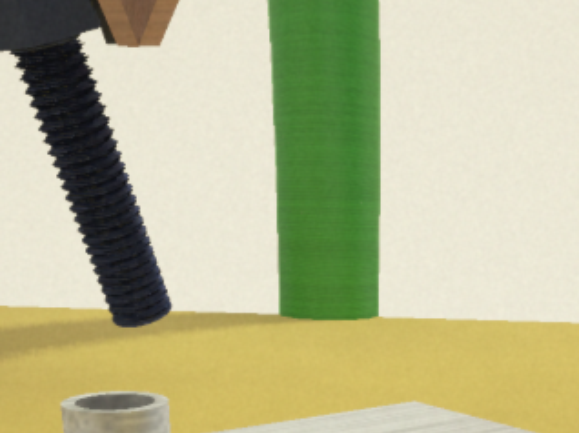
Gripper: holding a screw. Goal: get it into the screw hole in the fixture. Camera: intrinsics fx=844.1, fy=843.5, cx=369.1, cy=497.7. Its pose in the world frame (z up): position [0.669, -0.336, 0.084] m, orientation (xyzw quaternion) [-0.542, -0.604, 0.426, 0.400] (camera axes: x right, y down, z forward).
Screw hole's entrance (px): [115, 401]
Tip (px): [143, 314]
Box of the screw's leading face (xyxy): [113, 301, 172, 328]
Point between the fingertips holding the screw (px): [51, 11]
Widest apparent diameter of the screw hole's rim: 81 px
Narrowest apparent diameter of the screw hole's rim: 16 px
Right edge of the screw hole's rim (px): [155, 400]
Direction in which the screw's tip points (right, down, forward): [0.17, 0.79, 0.59]
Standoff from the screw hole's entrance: 7.9 mm
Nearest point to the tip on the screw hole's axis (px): [109, 317]
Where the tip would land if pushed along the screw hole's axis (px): [148, 395]
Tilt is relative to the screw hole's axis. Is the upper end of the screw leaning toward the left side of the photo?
Yes
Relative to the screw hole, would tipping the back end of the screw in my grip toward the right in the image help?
Yes
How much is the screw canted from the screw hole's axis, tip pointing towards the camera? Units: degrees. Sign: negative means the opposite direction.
-15
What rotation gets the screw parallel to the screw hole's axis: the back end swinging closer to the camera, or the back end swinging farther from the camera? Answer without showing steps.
Farther
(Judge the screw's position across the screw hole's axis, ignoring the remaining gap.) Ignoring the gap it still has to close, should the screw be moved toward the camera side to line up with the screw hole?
Yes
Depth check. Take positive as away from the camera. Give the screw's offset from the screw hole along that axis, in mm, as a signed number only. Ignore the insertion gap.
+2.2
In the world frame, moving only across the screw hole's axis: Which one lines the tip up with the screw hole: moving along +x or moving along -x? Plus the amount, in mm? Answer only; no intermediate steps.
3.2 mm +x
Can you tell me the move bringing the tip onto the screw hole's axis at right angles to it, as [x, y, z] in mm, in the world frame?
[3.2, -2.1, 0.0]
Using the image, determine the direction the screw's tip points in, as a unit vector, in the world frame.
[-0.33, 0.16, -0.93]
